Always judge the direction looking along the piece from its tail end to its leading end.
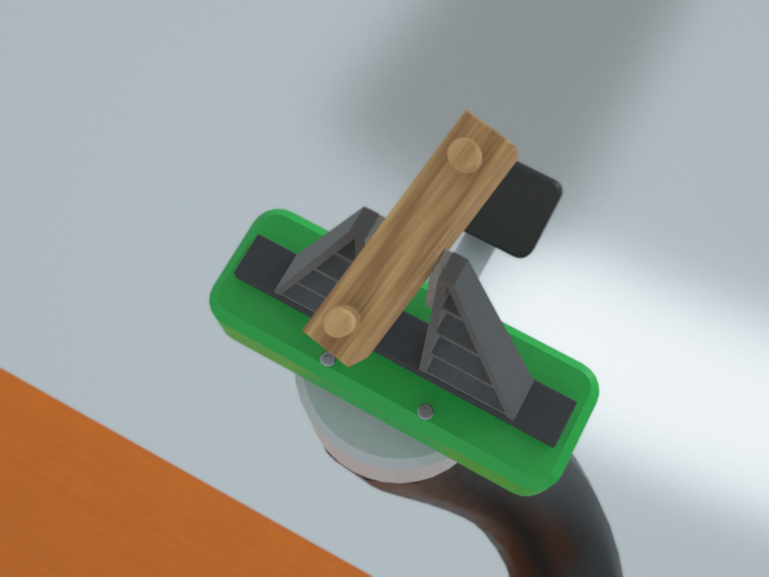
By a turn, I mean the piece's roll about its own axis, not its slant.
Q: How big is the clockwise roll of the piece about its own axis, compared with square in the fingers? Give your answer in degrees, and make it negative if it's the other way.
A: -10

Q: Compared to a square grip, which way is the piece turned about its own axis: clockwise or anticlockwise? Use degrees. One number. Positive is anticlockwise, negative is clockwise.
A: 10
